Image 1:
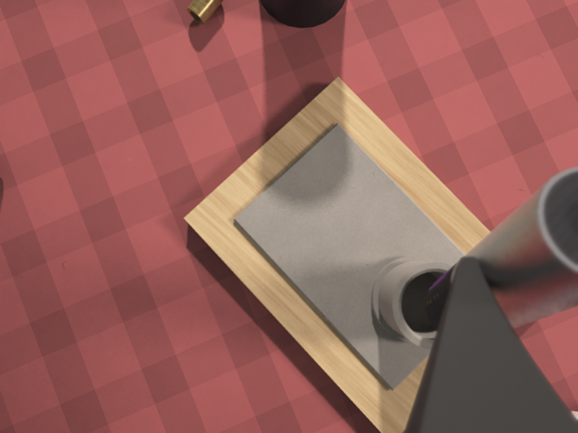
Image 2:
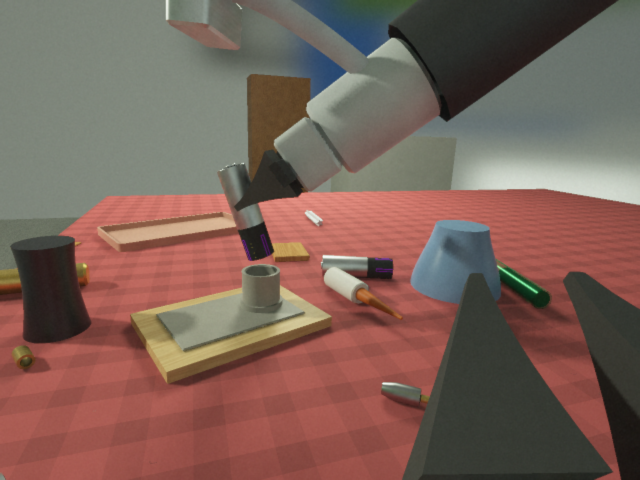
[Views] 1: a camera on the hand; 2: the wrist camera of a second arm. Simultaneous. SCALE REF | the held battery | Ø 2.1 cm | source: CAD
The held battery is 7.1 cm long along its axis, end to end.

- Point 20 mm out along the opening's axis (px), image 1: x=459, y=313

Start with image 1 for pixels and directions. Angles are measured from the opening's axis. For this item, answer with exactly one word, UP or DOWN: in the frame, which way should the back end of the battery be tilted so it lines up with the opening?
DOWN
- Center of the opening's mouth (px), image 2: x=261, y=270

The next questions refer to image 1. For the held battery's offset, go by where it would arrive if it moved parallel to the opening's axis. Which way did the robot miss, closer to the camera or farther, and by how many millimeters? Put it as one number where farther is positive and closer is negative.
+3 mm

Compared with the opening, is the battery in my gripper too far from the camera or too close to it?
It's too far from the camera.

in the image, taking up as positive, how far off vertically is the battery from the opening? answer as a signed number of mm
+2 mm
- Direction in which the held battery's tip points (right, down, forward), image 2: [0.28, 0.93, 0.25]
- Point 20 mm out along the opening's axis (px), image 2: x=260, y=245
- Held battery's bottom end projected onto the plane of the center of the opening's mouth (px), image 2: x=261, y=268

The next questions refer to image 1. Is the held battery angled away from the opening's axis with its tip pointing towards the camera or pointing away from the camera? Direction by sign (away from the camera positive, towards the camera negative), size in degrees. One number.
7

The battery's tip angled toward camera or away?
away
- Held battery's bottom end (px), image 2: x=261, y=255
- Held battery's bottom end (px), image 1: x=459, y=308
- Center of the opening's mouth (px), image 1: x=436, y=305
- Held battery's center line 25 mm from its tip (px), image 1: x=492, y=288
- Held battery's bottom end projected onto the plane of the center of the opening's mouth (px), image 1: x=447, y=304
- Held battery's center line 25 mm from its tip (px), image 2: x=250, y=225

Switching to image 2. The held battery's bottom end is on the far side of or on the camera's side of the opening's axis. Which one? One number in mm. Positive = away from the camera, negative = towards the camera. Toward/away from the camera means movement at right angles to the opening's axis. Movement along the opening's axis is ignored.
4

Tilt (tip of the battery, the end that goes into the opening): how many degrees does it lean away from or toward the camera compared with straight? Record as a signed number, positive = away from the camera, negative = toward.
-3°

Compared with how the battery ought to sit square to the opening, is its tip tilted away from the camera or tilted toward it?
Toward it
